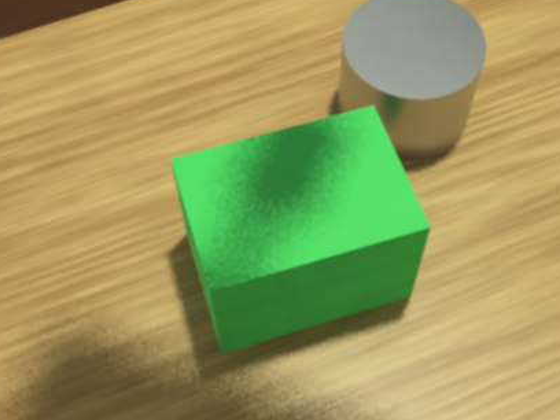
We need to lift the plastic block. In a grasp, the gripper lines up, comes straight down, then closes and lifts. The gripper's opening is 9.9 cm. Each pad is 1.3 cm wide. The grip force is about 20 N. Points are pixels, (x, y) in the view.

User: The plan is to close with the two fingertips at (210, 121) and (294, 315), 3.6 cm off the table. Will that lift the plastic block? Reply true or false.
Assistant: true
